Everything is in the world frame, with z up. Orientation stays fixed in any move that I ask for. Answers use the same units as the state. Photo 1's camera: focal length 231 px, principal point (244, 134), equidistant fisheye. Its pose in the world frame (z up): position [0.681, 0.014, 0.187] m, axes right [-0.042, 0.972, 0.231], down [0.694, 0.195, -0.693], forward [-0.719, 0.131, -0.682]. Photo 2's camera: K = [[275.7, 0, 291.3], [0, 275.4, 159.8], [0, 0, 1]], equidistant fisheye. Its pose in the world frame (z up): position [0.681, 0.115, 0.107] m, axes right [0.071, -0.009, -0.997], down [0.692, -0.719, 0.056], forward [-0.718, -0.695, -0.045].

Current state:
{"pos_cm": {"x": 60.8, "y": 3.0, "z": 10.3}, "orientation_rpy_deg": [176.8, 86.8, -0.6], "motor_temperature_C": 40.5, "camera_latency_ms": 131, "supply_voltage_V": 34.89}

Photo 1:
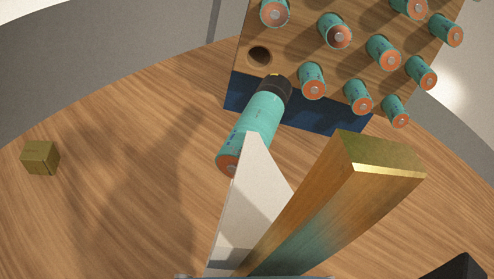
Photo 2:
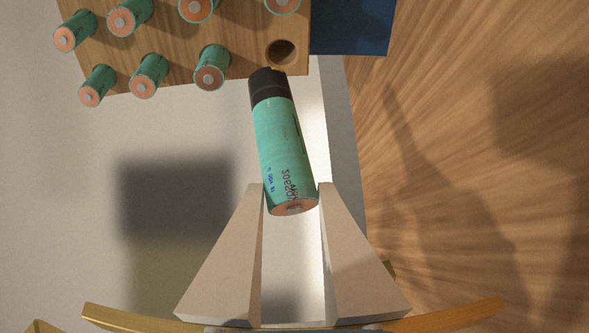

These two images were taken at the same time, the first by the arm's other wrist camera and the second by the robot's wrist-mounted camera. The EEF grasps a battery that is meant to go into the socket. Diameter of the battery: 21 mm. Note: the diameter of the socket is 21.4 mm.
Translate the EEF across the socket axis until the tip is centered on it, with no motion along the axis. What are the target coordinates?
{"x": 60.7, "y": 1.7, "z": 9.3}
